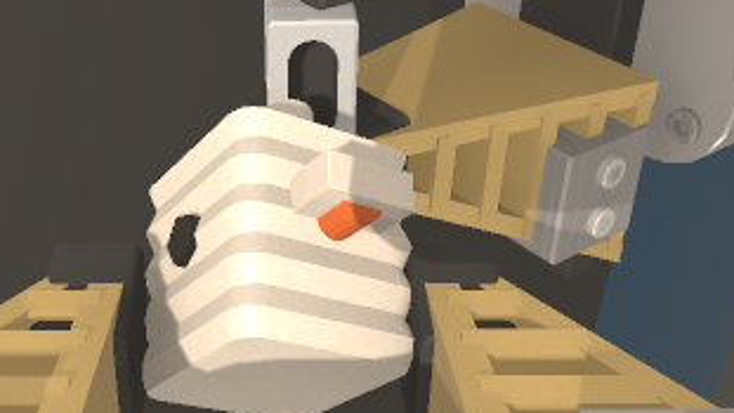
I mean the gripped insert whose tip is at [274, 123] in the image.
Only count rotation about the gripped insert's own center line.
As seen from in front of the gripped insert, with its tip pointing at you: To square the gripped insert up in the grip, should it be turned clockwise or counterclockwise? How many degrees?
31° clockwise
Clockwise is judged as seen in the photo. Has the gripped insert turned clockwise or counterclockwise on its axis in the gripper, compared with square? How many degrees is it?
31° clockwise
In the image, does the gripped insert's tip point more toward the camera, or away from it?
Away
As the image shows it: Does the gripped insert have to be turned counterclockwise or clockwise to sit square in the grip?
Counterclockwise
